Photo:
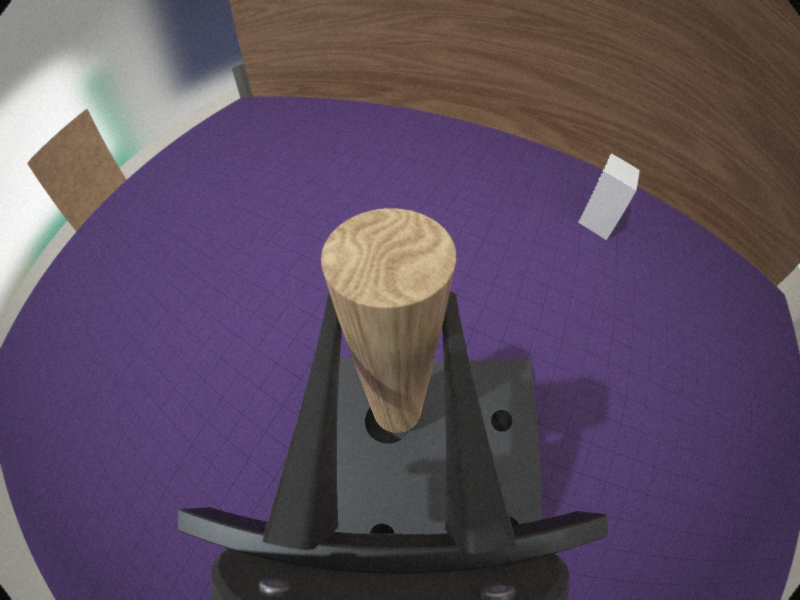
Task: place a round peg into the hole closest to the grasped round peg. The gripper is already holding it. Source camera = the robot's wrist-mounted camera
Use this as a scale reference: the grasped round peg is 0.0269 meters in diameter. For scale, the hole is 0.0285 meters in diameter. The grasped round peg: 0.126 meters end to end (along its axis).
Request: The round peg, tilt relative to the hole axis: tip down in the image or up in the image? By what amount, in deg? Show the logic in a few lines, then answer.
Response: Tip at (397, 409)
50 mm back along its center line: (395, 380)
If it were straight, that would be at (394, 384)
The difference has a component of 4.1 px up in the image
At about 2.3 px/mm, that's 4.1 / 2.3 = 1.8 mm
Its rear end leans asin(1.8 / 50) = 2° that way, so its tip points down in the image
=> 2° down
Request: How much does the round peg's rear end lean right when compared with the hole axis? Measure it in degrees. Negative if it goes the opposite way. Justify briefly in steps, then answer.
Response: Tip at (397, 409)
50 mm back along its center line: (395, 380)
If it were straight, that would be at (394, 384)
The difference has a component of 1.2 px right
At about 2.44 px/mm, that's 1.2 / 2.44 = 0.5 mm
Its rear end leans asin(0.5 / 50) = 1° that way, so its tip points left
=> +1
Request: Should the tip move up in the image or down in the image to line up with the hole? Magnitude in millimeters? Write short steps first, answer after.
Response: Tip at (397, 409), hole at (388, 421)
Gap along the axis ≈ 16.4 mm
Pushed straight in, it lands at (397, 415)
Its miss has a component of 6.0 px up in the image
Scale that way ≈ 1.57 px/mm
Offset = 6.0 / 1.57 = 3.8 mm
=> 3.8 mm down
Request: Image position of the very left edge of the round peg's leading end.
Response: (373, 409)
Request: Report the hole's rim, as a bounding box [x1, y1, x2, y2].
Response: [364, 399, 411, 443]
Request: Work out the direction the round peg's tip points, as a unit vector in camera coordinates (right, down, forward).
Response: [0.01, 0.57, 0.82]
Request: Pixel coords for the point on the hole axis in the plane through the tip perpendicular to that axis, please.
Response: (386, 416)
